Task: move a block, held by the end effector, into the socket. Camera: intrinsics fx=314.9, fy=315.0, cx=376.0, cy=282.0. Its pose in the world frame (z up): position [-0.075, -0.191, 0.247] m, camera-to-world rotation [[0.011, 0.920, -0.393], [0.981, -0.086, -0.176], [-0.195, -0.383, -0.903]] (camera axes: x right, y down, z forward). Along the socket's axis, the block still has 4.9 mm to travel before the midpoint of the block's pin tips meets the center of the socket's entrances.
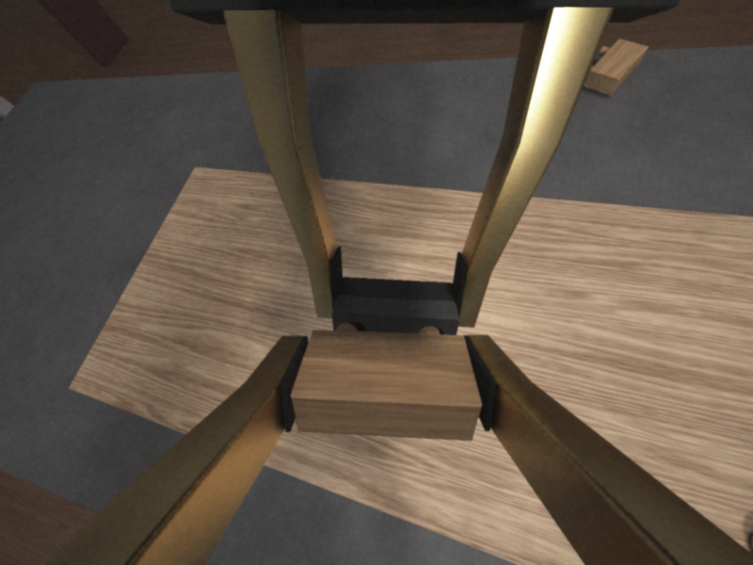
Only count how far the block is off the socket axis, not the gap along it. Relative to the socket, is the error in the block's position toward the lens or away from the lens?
Toward the lens

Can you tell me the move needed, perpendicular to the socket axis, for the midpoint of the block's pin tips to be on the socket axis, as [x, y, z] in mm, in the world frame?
[2.8, 1.2, -4.8]

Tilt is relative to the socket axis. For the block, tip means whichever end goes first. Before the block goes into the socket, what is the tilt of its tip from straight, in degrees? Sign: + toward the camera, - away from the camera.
-5°

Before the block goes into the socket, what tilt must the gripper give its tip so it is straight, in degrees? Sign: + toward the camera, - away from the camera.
+5°

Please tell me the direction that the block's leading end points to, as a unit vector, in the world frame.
[-0.82, -0.05, -0.57]

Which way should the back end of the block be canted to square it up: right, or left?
It should be canted left.

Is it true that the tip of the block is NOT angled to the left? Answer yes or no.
no

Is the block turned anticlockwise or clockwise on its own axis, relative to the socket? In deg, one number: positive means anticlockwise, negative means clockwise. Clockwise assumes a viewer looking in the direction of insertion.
0

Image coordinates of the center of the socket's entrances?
(393, 332)

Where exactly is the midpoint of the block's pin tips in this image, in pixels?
(387, 332)

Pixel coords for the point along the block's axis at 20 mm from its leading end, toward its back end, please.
(386, 373)

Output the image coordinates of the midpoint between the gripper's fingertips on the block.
(384, 354)

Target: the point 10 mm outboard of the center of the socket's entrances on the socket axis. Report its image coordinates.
(392, 352)

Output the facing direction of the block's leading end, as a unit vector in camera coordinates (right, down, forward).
[0.06, -0.53, 0.85]

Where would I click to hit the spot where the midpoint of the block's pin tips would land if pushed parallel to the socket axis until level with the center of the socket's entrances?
(388, 322)
